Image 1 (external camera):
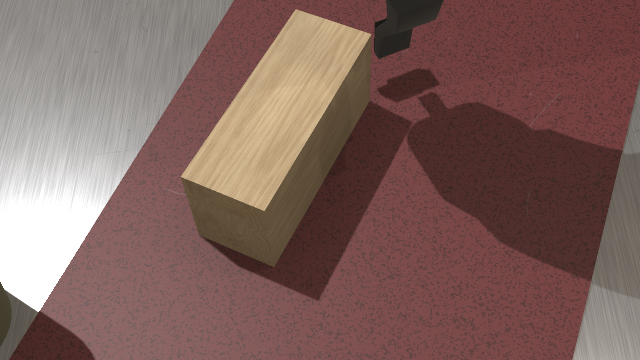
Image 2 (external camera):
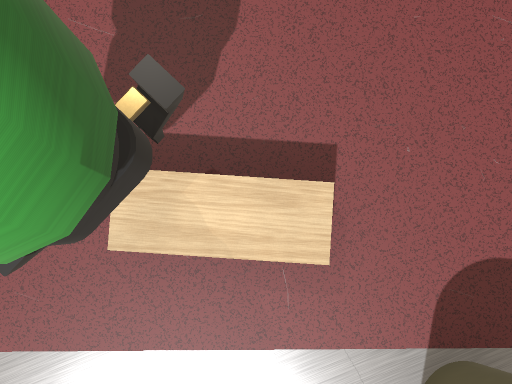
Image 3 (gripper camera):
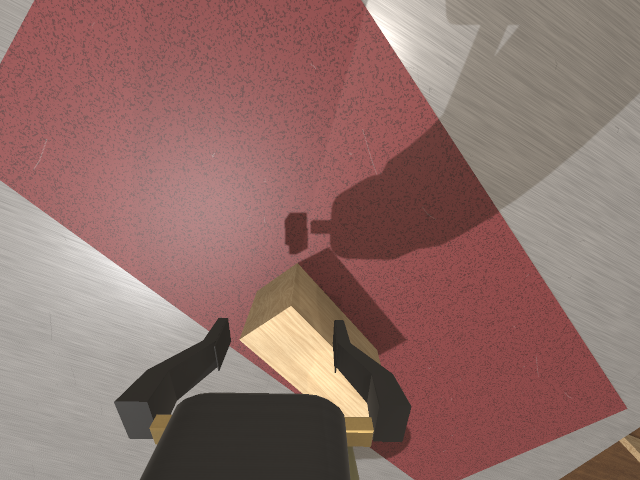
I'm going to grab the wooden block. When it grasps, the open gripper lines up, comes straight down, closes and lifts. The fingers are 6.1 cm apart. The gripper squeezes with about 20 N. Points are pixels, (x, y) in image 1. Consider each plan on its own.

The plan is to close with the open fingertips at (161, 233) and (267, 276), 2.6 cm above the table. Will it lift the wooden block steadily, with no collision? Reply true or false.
false

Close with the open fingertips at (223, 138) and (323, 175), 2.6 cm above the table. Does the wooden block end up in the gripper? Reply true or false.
true

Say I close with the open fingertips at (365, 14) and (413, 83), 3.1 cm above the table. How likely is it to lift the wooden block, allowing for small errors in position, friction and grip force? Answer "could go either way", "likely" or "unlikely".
unlikely
